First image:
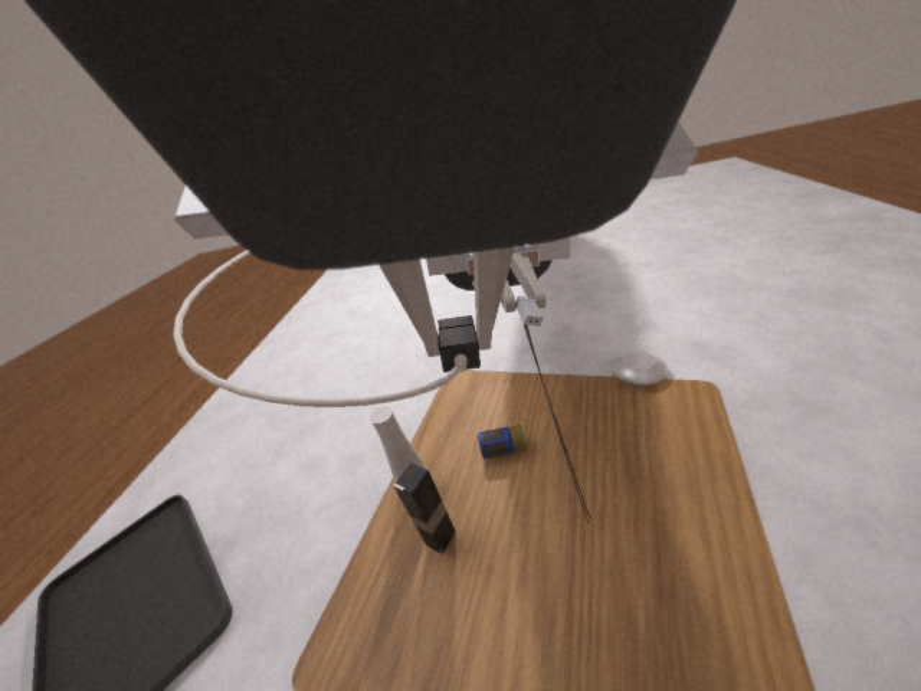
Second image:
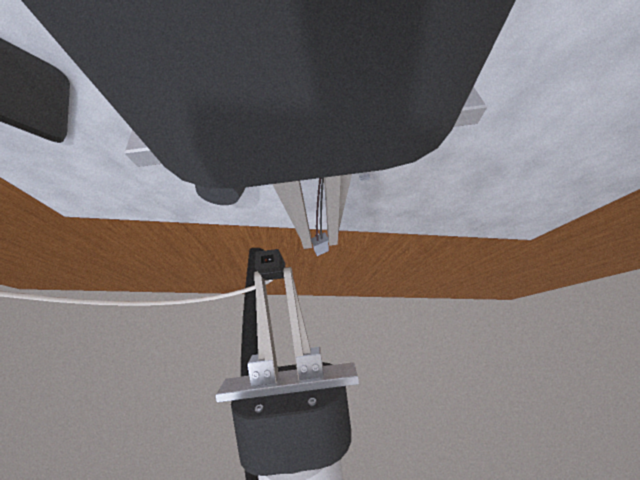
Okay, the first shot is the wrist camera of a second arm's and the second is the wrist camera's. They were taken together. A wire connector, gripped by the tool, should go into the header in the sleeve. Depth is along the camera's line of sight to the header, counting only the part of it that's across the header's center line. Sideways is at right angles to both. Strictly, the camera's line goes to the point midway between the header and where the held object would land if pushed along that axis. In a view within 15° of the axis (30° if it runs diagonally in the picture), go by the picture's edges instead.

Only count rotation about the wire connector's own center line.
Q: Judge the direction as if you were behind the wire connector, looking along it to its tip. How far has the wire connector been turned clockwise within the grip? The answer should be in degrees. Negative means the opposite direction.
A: -18
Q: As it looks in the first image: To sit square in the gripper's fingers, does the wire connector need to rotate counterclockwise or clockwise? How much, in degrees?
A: Counterclockwise, 18°
